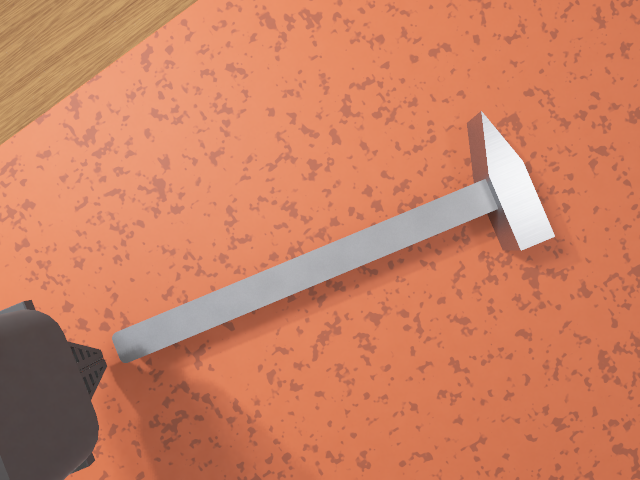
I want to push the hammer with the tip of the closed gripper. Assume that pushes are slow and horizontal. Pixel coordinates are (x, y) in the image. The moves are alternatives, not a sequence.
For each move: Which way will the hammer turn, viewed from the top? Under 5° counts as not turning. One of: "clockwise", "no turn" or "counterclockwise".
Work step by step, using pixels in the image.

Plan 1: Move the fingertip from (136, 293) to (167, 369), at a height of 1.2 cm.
Center of mass: (473, 205)
Looking along the push, its line passes 21.4 cm right of the center of mass.
Pushing on the right turns it counterclockwise.
Answer: counterclockwise

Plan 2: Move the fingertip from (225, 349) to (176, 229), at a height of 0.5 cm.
Center of mass: (473, 205)
Looking along the push, its line passes 17.8 cm left of the center of mass.
Pushing on the left turns it clockwise.
Answer: clockwise

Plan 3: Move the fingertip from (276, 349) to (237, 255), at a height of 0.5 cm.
Center of mass: (473, 205)
Looking along the push, its line passes 14.9 cm left of the center of mass.
Pushing on the left turns it clockwise.
Answer: clockwise

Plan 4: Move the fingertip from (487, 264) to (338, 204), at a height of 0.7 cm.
Center of mass: (473, 205)
Looking along the push, its line passes 3.1 cm left of the center of mass.
Pushing on the left turns it clockwise.
Answer: clockwise

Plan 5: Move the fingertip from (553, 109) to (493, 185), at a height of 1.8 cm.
Center of mass: (473, 205)
The line of the push goes through the center of mass.
That leaves almost no lever to turn it.
Answer: no turn

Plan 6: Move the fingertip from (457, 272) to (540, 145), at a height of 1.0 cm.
Center of mass: (473, 205)
Looking along the push, its line passes 1.5 cm right of the center of mass.
Pushing on the right turns it counterclockwise.
Answer: counterclockwise

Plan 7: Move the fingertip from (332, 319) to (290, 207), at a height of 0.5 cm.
Center of mass: (473, 205)
Looking along the push, its line passes 10.8 cm left of the center of mass.
Pushing on the left turns it clockwise.
Answer: clockwise

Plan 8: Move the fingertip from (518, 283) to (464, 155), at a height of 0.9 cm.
Center of mass: (473, 205)
Looking along the push, its line passes 0.8 cm right of the center of mass.
Pushing on the right turns it counterclockwise.
Answer: counterclockwise
